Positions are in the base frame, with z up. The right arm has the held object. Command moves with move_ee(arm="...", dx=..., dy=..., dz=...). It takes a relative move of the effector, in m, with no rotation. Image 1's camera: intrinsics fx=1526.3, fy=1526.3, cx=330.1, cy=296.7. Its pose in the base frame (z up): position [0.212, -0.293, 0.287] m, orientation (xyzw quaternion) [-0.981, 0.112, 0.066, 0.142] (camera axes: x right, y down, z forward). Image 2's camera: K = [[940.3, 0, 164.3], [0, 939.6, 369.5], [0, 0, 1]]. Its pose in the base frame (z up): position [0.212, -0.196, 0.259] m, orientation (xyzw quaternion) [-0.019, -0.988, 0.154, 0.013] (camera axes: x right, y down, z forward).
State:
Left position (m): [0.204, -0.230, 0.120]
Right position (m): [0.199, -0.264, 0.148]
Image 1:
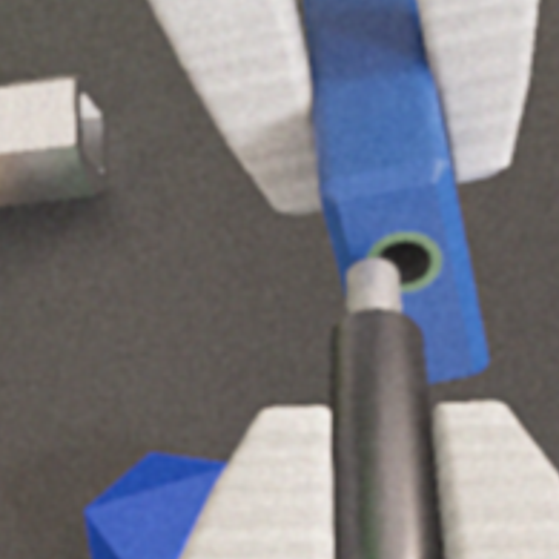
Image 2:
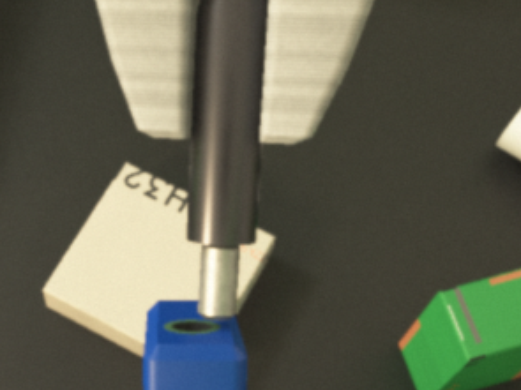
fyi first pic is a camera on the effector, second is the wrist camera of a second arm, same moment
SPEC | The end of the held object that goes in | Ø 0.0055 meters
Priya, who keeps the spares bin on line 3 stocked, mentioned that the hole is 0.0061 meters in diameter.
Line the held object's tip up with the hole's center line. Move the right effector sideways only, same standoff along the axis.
move_ee(arm="right", dx=0.003, dy=0.000, dz=0.000)

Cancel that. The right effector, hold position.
move_ee(arm="right", dx=0.000, dy=0.000, dz=0.000)
